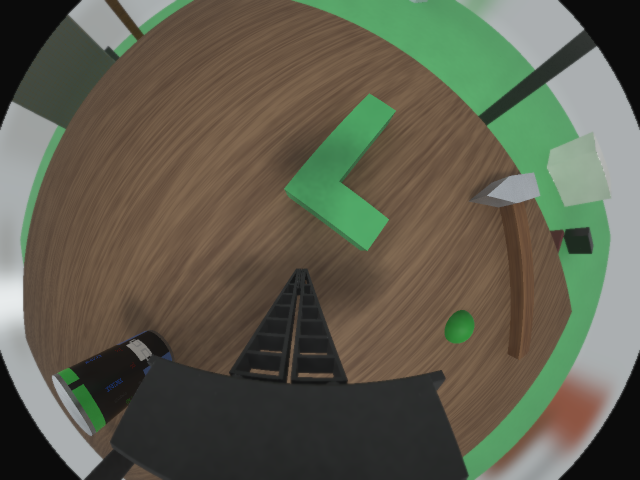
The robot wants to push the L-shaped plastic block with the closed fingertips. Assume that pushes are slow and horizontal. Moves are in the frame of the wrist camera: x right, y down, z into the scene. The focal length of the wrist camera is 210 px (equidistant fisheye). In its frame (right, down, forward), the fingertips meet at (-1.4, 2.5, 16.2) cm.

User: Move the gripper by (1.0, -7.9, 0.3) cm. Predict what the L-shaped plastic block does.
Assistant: It slides, and turns clockwise by about 15° (seen from above).
